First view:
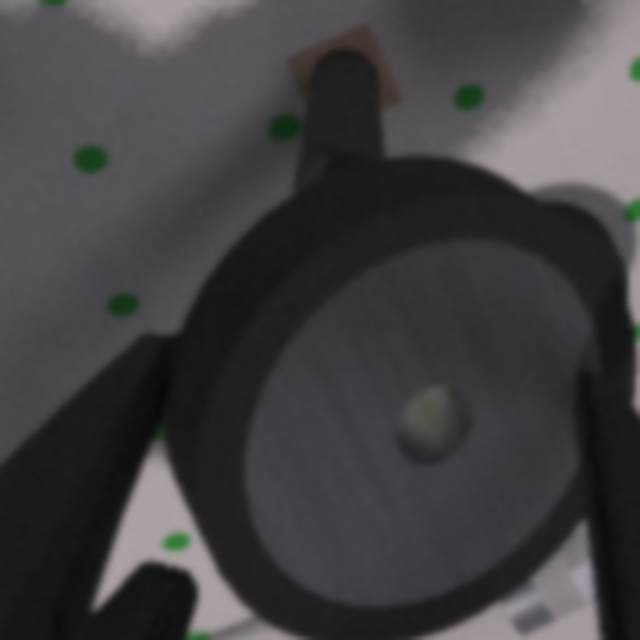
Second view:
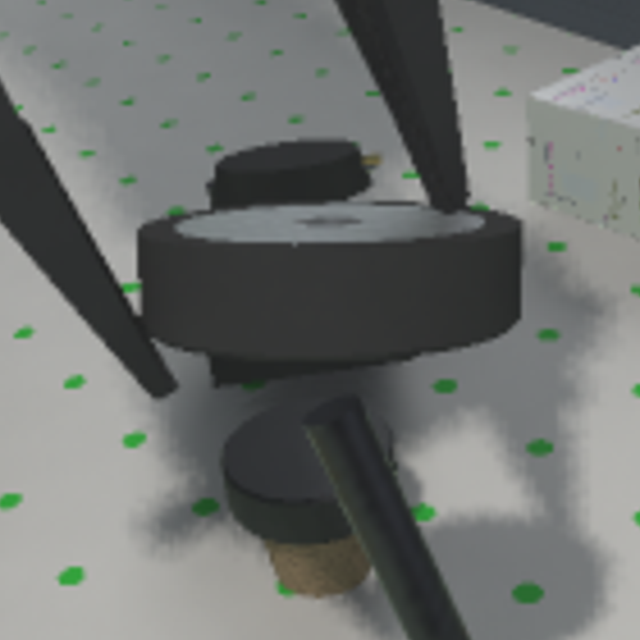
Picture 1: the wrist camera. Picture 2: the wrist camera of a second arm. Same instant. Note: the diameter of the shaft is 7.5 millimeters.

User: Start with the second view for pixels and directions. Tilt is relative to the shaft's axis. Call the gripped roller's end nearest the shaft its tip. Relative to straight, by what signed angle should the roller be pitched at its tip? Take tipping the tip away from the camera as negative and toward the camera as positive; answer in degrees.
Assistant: -2°
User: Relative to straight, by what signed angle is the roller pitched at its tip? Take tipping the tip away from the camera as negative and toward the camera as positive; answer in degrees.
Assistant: +2°
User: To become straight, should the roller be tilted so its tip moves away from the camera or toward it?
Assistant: It should be tilted so its tip moves away from the camera.
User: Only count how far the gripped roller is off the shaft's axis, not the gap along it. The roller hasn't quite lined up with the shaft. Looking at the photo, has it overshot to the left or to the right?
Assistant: It has overshot to the right.
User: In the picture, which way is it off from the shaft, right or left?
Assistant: right
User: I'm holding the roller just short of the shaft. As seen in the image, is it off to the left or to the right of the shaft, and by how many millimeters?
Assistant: To the right, 4.4 mm
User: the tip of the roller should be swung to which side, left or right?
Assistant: right
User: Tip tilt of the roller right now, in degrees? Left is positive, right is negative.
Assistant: +23°
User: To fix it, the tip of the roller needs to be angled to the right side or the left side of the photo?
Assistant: It needs to be angled to the right side.
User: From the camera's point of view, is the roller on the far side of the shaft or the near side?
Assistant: The far side
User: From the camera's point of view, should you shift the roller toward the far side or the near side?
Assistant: The near side
